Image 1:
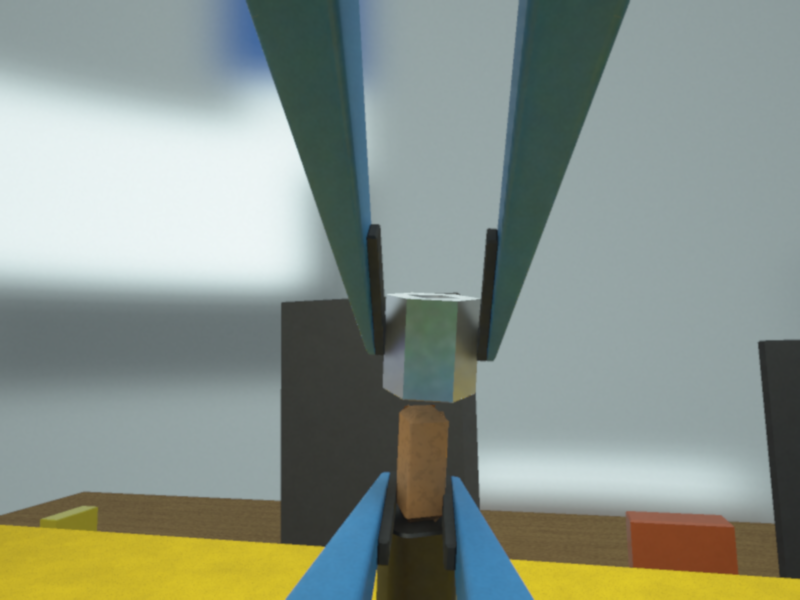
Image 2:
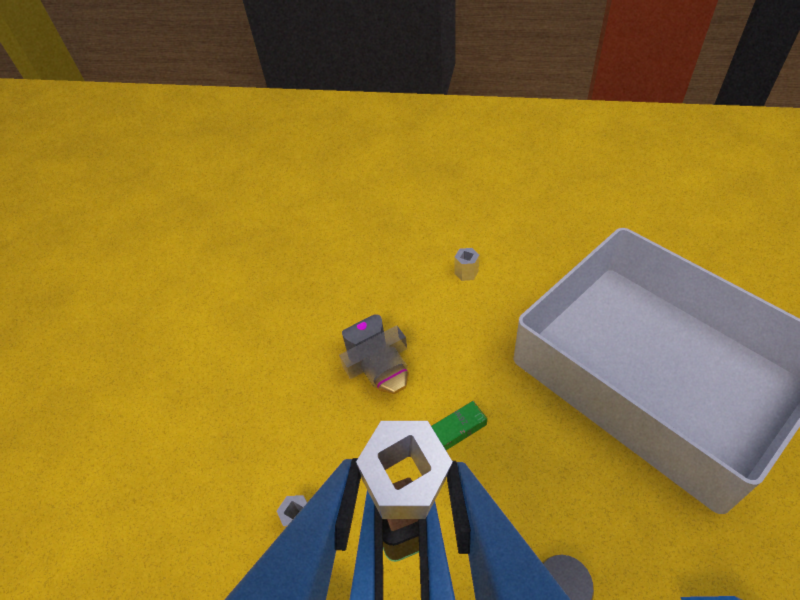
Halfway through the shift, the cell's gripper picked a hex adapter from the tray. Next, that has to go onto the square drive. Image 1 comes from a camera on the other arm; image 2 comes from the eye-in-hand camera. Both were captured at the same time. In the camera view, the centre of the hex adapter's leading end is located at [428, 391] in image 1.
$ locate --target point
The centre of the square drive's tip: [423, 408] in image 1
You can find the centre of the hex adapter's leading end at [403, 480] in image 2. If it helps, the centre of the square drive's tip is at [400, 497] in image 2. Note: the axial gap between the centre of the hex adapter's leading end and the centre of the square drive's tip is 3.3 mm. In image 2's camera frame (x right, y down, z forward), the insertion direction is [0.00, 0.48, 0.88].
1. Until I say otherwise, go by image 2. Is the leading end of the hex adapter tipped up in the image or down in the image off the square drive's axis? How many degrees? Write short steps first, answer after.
Leading end at [403, 480]
20 mm back along its center line: [404, 464]
If it were straight, that would be at [404, 464]
The difference has a component of 0.0 px up in the image
At about 4.22 px/mm, that's 0.0 / 4.22 = 0.0 mm
Its back end leans asin(0.0 / 20) = 0° that way
=> 0 deg
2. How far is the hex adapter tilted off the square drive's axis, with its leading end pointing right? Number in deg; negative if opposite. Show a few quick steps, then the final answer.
Leading end at [403, 480]
20 mm back along its center line: [404, 464]
If it were straight, that would be at [404, 464]
The difference has a component of 0.0 px right
At about 4.14 px/mm, that's 0.0 / 4.14 = 0.0 mm
Its back end leans asin(0.0 / 20) = 0° that way
=> 0
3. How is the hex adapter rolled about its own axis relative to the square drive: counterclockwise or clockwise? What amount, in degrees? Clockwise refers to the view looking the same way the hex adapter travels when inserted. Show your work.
Across its leading end, its midline runs from [372, 499] to [434, 462]
Matched to the square drive, that would run from [369, 493] to [437, 467]
So it's rolled about 9° counterclockwise
=> counterclockwise, 9 deg
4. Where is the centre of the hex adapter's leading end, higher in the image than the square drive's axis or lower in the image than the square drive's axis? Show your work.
Leading end at [403, 480], square drive at [400, 497]
Gap along the axis ≈ 3.3 mm
Pushed straight on, it lands at [403, 482]
Its miss has a component of 15.1 px up in the image
Scale that way ≈ 3.77 px/mm
Offset = 15.1 / 3.77 = 4.0 mm
=> higher
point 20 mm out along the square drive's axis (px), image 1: [427, 325]
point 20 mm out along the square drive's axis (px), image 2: [400, 484]
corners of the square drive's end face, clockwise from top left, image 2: [382, 489], [408, 479], [418, 506], [392, 517]
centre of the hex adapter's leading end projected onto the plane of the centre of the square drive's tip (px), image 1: [428, 404]
